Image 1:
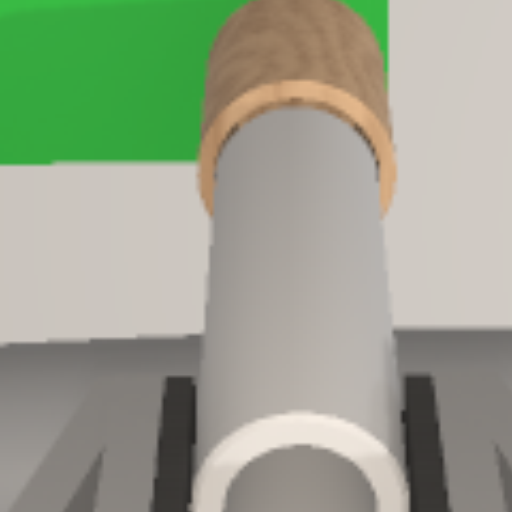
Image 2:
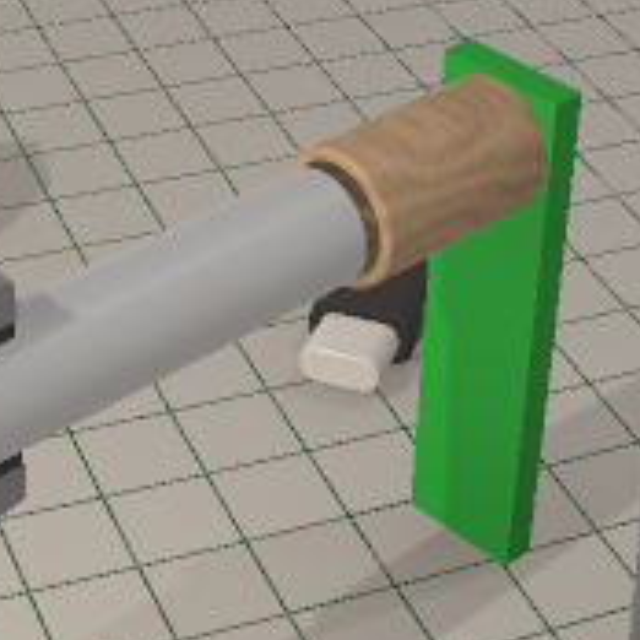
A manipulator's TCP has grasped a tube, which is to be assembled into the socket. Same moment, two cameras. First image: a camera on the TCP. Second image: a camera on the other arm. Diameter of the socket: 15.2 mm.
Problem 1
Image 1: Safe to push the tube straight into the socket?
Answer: Yes. It's lined up and straight, so guide it straight in.
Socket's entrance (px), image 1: [297, 176]
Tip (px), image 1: [296, 184]
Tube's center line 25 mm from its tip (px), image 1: [298, 298]
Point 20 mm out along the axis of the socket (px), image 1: [298, 263]
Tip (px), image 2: [322, 226]
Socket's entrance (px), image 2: [335, 219]
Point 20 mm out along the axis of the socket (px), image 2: [210, 281]
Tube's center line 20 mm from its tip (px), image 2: [195, 288]
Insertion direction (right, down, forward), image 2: [0.69, -0.31, 0.65]
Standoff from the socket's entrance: 2.1 mm
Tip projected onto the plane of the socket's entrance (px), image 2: [335, 219]
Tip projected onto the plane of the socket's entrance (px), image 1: [296, 175]
